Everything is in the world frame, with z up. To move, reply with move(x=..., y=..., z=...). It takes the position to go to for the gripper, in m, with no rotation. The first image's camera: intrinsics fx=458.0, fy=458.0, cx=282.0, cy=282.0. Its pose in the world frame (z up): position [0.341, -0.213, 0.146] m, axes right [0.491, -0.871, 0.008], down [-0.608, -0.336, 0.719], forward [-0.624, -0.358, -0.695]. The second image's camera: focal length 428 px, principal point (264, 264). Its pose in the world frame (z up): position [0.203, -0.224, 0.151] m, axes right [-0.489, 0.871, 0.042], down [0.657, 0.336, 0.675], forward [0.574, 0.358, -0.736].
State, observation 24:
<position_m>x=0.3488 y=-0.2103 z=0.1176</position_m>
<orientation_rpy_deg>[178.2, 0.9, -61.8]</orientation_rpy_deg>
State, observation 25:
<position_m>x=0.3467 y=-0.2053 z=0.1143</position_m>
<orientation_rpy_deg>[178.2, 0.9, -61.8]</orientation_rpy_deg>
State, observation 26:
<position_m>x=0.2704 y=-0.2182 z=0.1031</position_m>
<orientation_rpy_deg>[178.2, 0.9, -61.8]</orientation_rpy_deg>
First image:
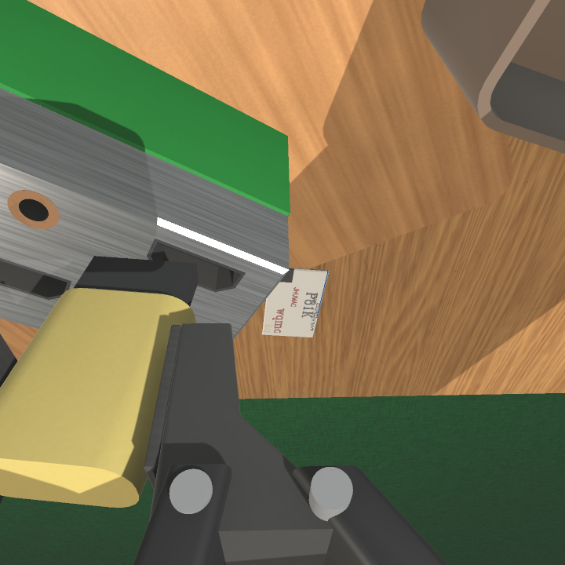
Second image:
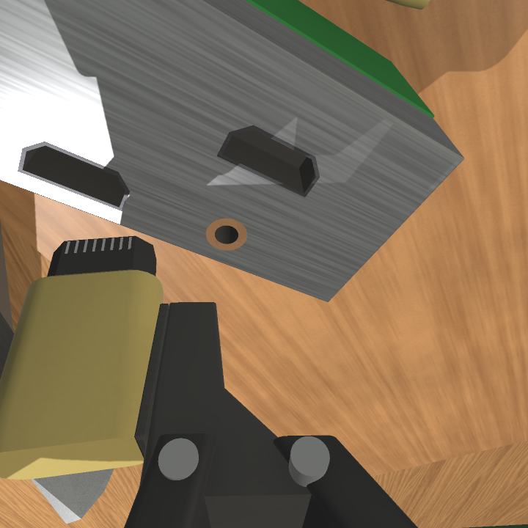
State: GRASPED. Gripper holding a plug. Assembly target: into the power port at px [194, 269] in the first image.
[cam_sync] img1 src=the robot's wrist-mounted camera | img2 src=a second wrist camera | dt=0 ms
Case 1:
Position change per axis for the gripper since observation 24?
x=-0.0784 y=-0.0079 z=-0.0145
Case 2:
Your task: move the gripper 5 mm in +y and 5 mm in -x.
move(x=0.2654, y=-0.2132, z=0.1031)
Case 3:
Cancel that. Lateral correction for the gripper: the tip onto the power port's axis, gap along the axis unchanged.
move(x=0.2637, y=-0.2290, z=0.1031)
